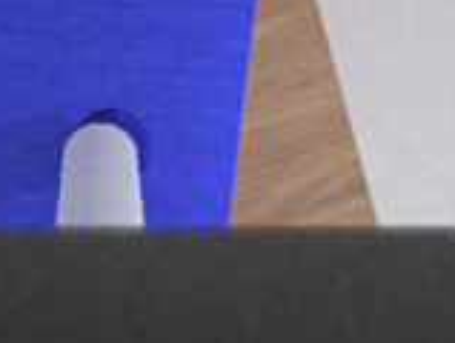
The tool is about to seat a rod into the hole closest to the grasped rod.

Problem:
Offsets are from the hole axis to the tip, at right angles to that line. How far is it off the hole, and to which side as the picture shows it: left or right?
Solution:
3.0 mm to the left

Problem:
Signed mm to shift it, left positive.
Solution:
-3.0 mm

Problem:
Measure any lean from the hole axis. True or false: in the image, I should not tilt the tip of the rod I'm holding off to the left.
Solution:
False

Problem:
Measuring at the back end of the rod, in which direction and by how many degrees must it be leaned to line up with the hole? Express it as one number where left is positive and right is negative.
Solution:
-2.6°

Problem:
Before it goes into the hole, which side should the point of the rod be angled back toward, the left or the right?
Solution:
It should be angled back toward the left.

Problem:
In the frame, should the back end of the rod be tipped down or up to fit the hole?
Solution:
up

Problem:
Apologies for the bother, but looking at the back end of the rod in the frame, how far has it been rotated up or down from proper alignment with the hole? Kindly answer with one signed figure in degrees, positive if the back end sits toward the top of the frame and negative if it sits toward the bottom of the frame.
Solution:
-20.5°
